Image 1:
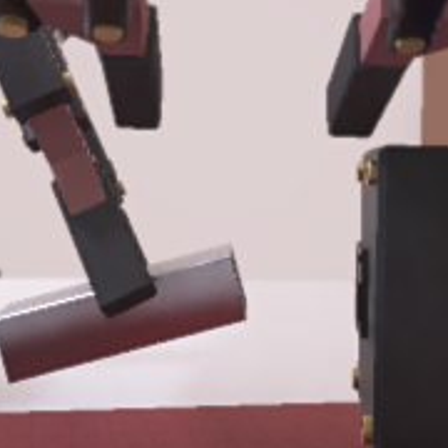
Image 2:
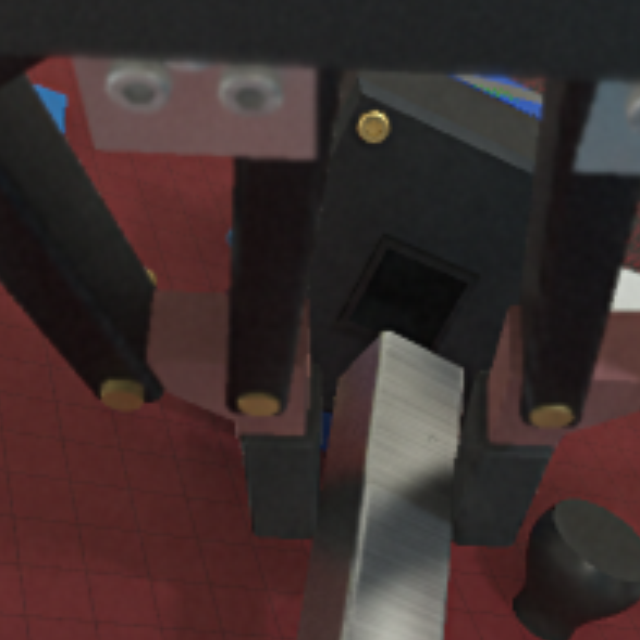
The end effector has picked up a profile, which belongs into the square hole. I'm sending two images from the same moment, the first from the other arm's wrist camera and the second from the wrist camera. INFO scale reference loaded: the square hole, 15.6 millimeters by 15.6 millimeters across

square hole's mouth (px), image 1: (357, 287)
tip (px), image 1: (238, 280)
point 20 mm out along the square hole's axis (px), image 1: (266, 283)
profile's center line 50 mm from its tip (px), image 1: (27, 337)
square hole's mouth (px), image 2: (407, 302)
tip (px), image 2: (400, 376)
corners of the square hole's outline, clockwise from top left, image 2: (387, 247), (468, 283), (426, 353), (348, 320)
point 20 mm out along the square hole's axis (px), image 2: (411, 360)
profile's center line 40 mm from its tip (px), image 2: (374, 591)
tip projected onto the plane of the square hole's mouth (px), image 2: (397, 296)
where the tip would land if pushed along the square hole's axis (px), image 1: (356, 285)

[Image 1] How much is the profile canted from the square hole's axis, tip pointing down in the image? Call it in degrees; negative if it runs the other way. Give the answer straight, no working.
-17

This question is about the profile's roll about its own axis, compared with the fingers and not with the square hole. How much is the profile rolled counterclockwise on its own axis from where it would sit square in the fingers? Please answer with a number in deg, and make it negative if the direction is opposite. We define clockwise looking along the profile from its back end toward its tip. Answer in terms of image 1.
-29

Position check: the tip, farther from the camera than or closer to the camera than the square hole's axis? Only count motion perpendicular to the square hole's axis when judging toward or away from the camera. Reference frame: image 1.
farther

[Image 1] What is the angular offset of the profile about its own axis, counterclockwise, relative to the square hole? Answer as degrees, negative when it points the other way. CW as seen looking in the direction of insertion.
-7
